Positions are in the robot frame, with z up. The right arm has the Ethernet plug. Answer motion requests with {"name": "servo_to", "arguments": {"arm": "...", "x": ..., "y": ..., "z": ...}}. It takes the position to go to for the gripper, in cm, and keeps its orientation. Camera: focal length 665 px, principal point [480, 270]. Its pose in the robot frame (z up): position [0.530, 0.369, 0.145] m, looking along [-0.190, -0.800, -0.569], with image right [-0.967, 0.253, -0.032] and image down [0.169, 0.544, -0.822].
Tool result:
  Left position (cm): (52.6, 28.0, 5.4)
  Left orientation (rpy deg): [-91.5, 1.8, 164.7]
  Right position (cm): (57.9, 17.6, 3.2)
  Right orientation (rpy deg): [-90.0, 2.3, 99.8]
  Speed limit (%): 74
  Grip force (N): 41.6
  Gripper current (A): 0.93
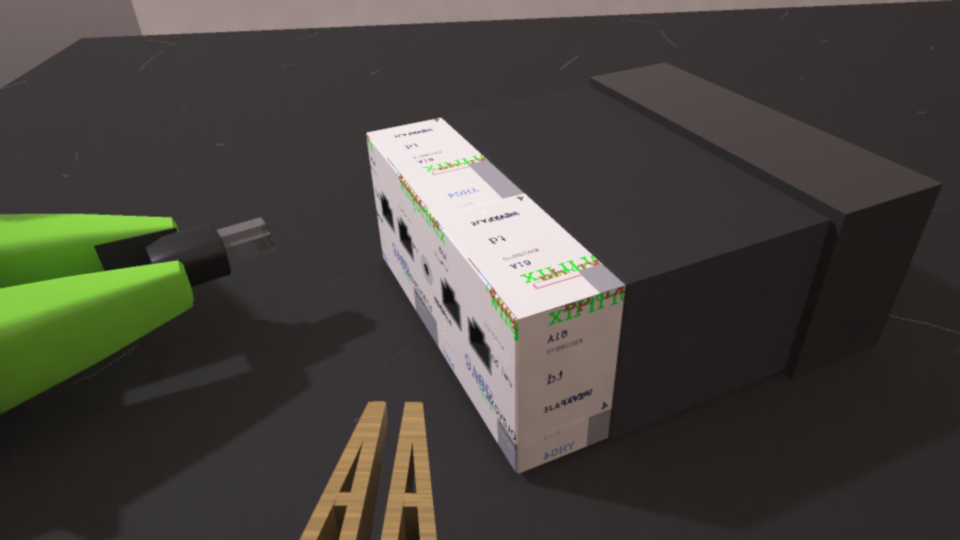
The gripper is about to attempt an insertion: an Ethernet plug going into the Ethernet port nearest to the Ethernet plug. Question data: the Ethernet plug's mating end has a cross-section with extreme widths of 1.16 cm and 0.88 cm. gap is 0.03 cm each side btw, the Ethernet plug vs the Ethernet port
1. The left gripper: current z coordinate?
5.4
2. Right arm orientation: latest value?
[-90.0, 2.3, 99.8]
